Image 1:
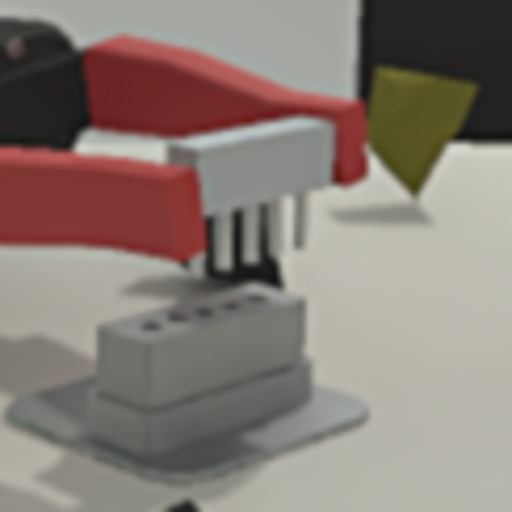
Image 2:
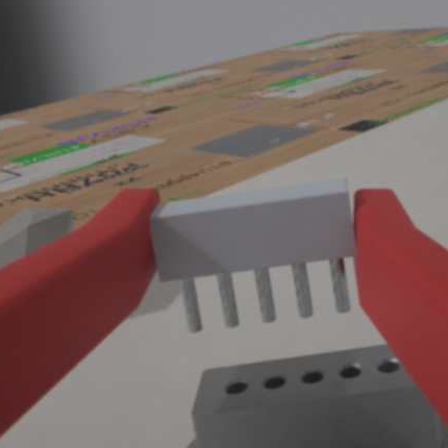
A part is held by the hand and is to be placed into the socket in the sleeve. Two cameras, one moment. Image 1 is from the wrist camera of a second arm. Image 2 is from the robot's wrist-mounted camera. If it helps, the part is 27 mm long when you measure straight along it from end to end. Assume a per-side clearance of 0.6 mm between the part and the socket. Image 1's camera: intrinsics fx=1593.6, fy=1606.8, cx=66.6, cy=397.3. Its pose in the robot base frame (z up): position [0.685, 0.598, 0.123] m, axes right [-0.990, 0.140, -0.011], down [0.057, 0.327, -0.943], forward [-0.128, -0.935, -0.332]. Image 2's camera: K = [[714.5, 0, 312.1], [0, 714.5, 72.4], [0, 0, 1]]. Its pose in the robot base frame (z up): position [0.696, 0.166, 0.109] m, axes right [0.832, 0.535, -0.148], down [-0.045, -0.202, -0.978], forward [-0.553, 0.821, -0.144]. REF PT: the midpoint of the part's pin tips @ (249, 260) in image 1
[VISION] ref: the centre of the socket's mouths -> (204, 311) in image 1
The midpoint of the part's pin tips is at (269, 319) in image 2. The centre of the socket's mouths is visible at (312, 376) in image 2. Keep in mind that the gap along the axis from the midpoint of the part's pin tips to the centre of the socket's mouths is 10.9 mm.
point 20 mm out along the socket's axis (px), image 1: (206, 219)
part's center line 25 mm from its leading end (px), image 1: (252, 143)
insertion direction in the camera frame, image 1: [0.01, 0.94, 0.33]
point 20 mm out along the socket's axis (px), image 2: (297, 286)
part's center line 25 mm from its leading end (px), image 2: (251, 208)
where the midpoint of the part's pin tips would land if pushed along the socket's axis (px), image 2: (277, 366)
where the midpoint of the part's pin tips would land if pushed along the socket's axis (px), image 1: (248, 310)

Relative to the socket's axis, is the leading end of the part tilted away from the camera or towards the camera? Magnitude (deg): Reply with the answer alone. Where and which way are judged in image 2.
away, 0.1°

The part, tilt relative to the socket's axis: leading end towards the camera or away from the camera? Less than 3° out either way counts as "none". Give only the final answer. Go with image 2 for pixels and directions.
none

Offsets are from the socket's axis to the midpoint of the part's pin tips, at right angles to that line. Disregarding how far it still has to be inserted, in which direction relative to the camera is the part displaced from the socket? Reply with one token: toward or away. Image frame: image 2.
away

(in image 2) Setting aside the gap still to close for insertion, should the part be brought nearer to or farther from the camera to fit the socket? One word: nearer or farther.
nearer

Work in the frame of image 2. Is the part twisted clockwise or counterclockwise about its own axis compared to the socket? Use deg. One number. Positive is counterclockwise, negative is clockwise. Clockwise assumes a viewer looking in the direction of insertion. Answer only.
0.0
